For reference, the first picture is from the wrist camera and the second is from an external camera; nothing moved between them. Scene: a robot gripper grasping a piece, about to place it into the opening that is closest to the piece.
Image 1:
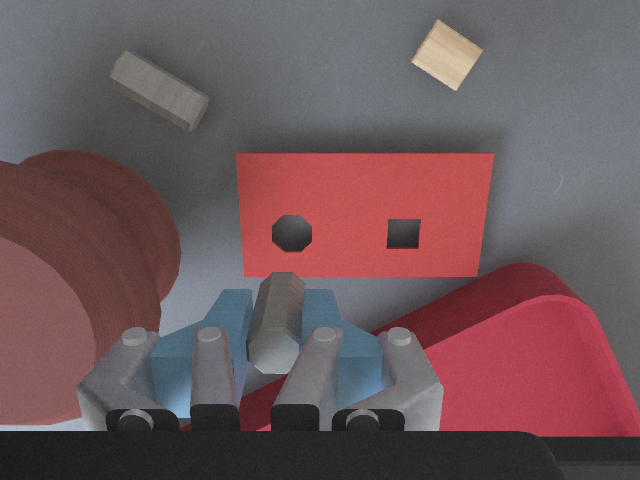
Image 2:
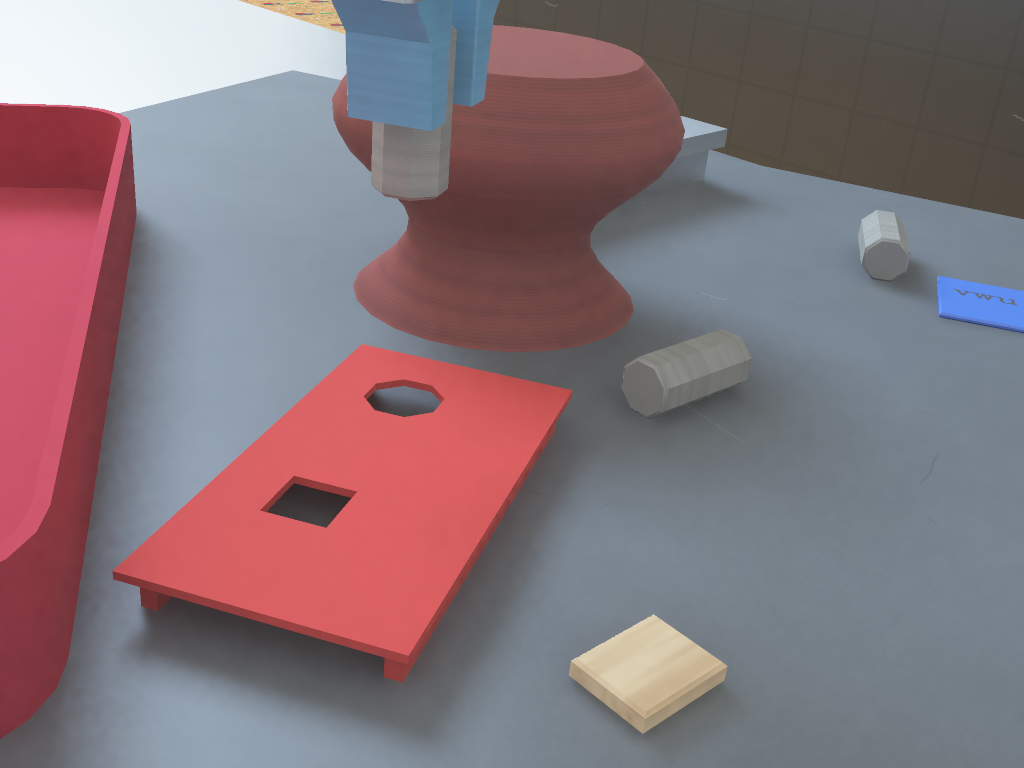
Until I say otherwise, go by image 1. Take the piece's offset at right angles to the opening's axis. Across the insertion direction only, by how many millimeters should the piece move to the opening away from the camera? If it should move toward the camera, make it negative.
-0.9 mm
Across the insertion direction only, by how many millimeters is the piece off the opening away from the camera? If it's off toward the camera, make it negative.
+0.9 mm
